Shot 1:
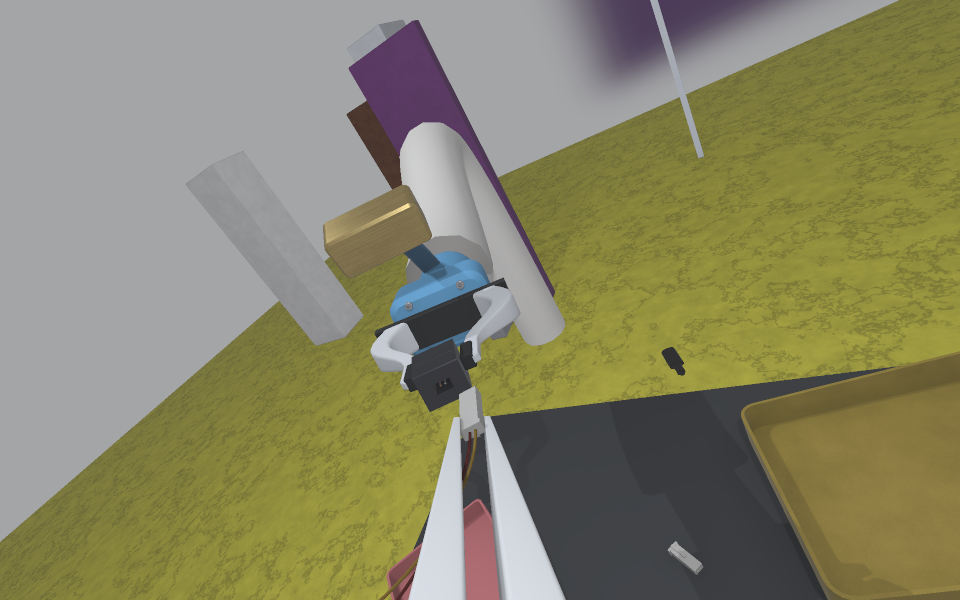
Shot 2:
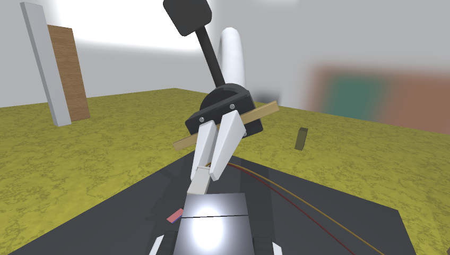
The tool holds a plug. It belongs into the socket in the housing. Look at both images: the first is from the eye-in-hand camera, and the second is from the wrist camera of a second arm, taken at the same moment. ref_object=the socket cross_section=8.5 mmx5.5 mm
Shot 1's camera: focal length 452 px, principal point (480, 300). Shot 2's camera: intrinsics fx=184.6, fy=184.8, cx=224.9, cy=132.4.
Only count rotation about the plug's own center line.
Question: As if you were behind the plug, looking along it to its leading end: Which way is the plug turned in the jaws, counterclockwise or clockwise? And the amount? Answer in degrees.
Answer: Counterclockwise, 31.2°
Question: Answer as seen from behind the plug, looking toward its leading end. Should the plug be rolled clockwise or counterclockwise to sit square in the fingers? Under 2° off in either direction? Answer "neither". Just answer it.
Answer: Clockwise
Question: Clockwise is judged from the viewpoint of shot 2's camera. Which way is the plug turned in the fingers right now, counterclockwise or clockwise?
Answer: Clockwise
